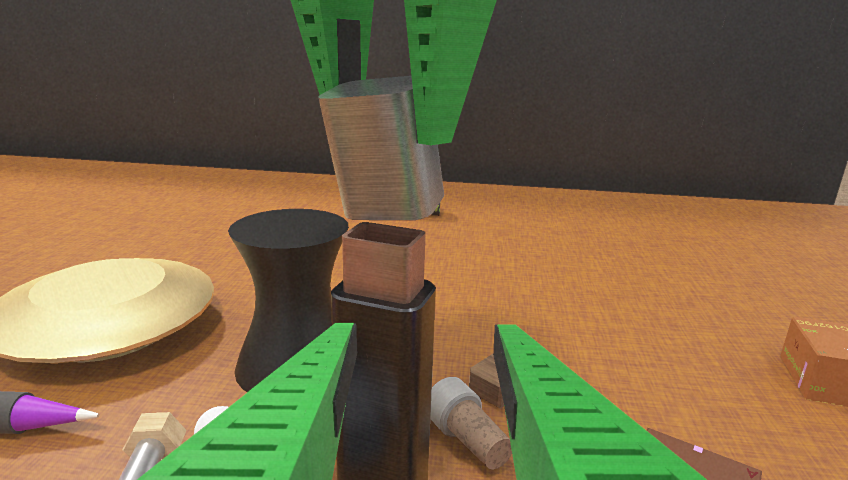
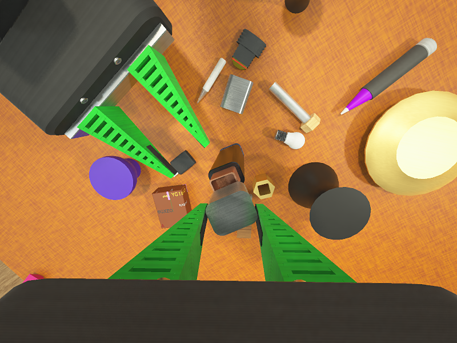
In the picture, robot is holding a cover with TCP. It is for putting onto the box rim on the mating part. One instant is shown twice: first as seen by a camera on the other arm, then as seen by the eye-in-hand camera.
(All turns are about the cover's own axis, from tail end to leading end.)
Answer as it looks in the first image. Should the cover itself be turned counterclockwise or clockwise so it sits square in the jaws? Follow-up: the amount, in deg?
clockwise, 24°
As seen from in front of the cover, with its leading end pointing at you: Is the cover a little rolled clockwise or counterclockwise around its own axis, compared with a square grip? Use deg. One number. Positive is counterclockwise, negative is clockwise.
-24
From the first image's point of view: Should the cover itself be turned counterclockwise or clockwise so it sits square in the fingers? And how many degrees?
clockwise, 24°
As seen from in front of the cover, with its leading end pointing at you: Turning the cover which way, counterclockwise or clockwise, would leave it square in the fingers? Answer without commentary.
counterclockwise
